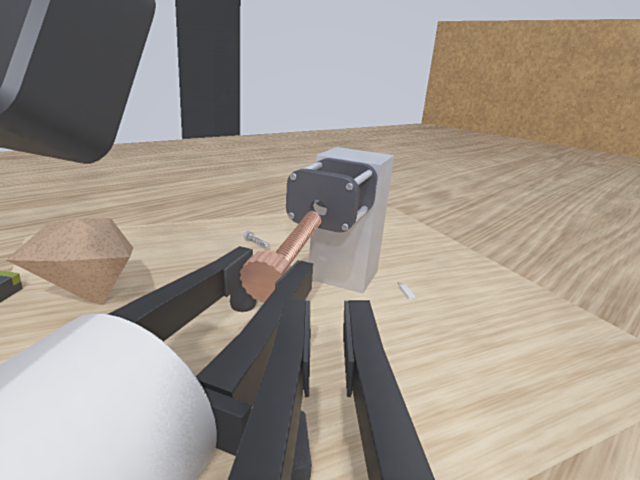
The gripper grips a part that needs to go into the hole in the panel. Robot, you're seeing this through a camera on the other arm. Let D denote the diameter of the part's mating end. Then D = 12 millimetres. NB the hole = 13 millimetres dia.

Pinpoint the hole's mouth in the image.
[318, 209]
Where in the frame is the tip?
[313, 218]
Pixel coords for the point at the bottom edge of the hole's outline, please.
[318, 217]
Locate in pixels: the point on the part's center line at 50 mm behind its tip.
[285, 255]
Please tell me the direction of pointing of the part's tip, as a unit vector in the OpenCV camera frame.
[0.33, -0.48, 0.81]
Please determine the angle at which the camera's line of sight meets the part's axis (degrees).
34°
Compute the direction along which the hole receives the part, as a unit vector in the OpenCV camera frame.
[0.38, -0.33, 0.87]
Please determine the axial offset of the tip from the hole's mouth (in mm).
8 mm
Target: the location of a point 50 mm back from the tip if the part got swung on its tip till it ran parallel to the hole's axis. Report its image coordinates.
[281, 242]
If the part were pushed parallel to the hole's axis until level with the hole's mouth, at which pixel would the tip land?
[317, 215]
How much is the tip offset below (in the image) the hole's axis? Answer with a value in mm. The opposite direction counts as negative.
5
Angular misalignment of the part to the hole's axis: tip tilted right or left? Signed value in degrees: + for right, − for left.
-2
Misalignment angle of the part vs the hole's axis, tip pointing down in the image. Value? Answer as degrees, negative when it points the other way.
-10
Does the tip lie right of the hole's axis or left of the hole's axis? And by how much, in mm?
0 mm
